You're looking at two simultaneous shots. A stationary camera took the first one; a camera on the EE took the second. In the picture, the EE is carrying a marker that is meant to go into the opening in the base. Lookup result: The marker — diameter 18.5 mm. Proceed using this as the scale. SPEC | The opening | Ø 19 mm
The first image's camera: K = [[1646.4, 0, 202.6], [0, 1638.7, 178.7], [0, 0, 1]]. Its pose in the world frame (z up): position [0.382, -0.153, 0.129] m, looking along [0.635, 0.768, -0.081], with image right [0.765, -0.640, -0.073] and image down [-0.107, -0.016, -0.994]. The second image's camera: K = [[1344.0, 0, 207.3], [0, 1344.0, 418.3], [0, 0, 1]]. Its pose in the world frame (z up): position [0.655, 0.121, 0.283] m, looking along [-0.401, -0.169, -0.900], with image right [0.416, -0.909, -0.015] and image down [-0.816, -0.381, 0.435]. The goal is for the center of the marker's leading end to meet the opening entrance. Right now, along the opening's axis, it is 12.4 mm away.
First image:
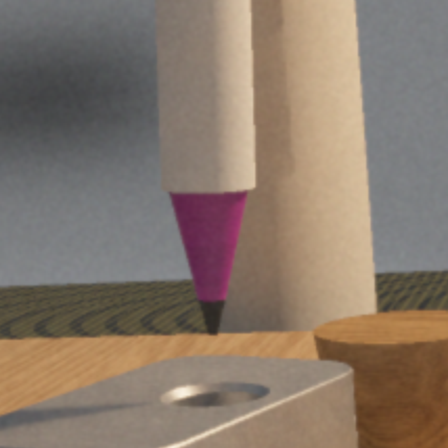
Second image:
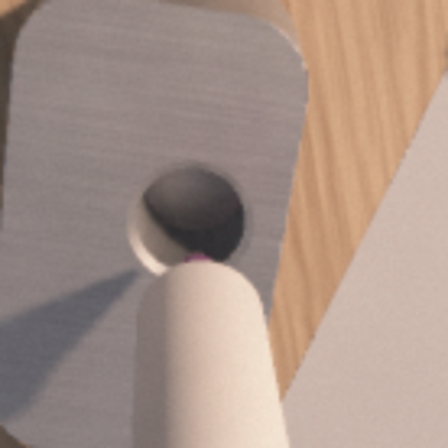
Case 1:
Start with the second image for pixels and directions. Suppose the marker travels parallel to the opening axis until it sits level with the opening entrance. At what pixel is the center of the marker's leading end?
(197, 232)

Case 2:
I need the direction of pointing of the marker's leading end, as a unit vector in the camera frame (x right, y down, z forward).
[-0.03, -0.43, 0.90]

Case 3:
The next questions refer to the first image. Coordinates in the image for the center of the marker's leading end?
(212, 334)

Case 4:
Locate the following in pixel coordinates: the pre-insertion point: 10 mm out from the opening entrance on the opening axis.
(211, 345)

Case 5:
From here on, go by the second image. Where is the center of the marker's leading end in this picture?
(195, 256)

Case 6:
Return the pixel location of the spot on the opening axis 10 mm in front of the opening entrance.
(188, 242)

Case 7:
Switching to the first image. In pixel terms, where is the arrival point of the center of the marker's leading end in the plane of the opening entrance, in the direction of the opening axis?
(217, 396)

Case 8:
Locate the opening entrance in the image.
(215, 394)

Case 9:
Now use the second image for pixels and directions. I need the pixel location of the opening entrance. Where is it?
(190, 223)

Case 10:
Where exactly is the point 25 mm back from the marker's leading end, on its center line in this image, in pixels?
(199, 310)

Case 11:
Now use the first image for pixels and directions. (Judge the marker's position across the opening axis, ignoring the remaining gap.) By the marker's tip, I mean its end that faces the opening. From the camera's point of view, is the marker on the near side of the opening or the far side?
The near side.

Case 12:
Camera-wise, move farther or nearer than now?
Farther

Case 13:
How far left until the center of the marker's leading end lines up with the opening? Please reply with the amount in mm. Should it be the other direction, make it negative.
0.4
